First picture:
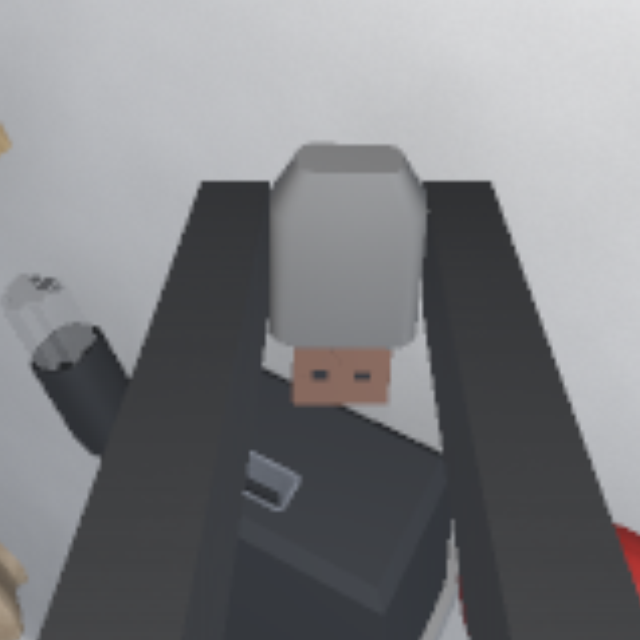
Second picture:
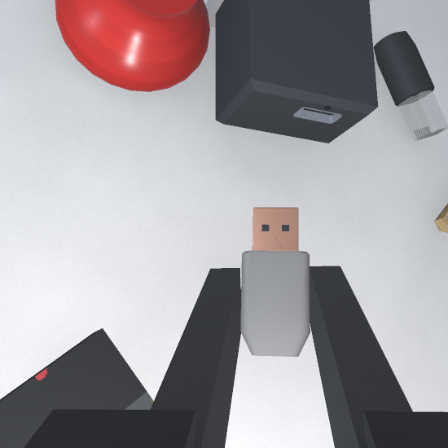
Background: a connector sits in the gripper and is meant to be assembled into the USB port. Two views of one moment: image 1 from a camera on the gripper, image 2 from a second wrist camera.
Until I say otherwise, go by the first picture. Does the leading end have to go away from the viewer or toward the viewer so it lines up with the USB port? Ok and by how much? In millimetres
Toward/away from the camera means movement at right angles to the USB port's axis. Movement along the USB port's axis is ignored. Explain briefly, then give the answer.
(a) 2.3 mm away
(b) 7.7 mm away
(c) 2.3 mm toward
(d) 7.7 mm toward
The first picture: leading end at (340, 390), USB port at (252, 474)
The second picture: leading end at (275, 209), USB port at (317, 115)
Let g be the gap along the axis, d the offset away from the first picture's camera, and s the offset to the right in the first picture
s ≈ 12.5 mm
In the first picture it looks 8.3 mm out along the axis: 0.51 g + 0.86 d - 0.06 s = 8.3
In the second picture it looks 23.8 mm out along the axis: 0.89 g + 0.46 d = 23.8
Solving: g = 30.7 mm, d = -7.7 mm
Answer: b

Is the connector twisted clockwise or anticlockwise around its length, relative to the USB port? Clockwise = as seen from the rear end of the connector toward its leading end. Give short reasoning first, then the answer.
Across its leading end, its midline runs from (292, 389) to (387, 391)
Matched to the USB port, that would run from (299, 371) to (382, 410)
So it's rolled about 28° anticlockwise
Answer: Anticlockwise

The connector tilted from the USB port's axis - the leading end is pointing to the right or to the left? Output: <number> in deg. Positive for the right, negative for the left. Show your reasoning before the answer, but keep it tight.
Leading end at (340, 390)
30 mm back along its center line: (347, 217)
If it were straight, that would be at (339, 230)
The difference has a component of 9.8 px to the right
At about 8.86 px/mm, that's 9.8 / 8.86 = 1.1 mm
Its rear end leans asin(1.1 / 30) = 2° that way, so its leading end points to the left
Answer: -2

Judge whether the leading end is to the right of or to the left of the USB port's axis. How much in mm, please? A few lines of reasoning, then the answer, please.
Leading end at (340, 390), USB port at (252, 474)
Gap along the axis ≈ 30.7 mm
Pushed straight in, it lands at (340, 518)
Its miss has a component of 86.5 px to the right
Scale that way ≈ 6.91 px/mm
Offset = 86.5 / 6.91 = 12.5 mm
Answer: Right, 12.5 mm

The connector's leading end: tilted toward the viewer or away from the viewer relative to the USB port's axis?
Toward

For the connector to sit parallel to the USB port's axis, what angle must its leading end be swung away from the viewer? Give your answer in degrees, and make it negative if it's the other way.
4
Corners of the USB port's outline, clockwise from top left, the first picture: (225, 442), (297, 478), (280, 508), (206, 470)
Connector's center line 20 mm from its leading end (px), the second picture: (275, 282)
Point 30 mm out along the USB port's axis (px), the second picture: (322, 212)
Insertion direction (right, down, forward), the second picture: [0.00, -0.96, 0.27]
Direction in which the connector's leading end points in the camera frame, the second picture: [0.03, -0.98, 0.20]
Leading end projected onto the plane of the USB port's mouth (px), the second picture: (272, 106)
